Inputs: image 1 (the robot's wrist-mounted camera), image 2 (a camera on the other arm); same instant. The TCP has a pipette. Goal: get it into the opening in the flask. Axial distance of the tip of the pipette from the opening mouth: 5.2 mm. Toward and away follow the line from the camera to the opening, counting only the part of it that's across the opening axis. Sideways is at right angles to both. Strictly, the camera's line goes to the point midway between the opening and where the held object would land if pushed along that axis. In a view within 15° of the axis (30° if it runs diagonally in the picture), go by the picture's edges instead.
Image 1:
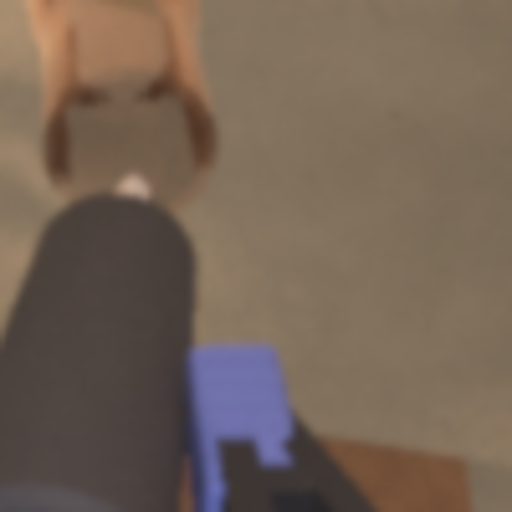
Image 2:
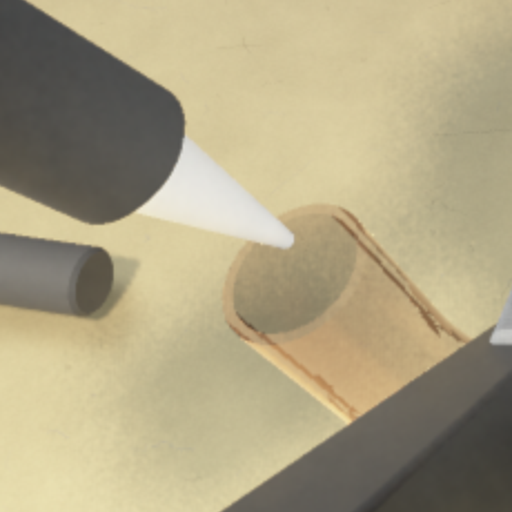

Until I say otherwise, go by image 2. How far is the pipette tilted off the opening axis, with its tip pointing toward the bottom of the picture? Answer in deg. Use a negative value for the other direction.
-11.0
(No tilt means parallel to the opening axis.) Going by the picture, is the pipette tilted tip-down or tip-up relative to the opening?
tip-up
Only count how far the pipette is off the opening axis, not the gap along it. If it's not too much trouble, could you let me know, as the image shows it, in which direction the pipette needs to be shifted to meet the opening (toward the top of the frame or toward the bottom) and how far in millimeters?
Toward the bottom of the frame, 2.0 mm
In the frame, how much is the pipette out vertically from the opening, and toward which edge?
2.0 mm, toward the top edge
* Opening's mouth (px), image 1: (130, 148)
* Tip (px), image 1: (134, 185)
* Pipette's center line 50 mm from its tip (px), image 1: (92, 374)
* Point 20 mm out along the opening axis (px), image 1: (139, 232)
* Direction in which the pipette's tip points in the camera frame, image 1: [0.12, -0.41, 0.90]
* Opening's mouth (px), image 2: (294, 271)
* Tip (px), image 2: (286, 240)
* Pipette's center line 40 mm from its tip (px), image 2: (17, 97)
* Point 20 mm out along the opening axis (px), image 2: (203, 185)
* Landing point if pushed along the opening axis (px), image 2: (308, 261)
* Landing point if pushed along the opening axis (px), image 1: (132, 164)
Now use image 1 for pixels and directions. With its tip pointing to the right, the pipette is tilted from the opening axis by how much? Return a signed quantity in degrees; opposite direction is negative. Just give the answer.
5.5
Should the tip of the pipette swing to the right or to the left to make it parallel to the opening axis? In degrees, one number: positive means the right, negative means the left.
-5.5
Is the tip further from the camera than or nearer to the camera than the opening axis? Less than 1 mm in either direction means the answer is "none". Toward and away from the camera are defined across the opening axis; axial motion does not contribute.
Further
